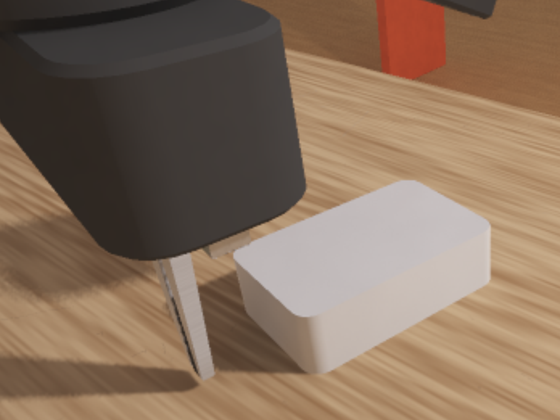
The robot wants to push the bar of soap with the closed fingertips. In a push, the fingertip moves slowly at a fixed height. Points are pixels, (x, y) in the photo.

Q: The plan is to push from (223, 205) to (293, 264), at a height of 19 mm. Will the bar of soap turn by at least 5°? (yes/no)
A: yes
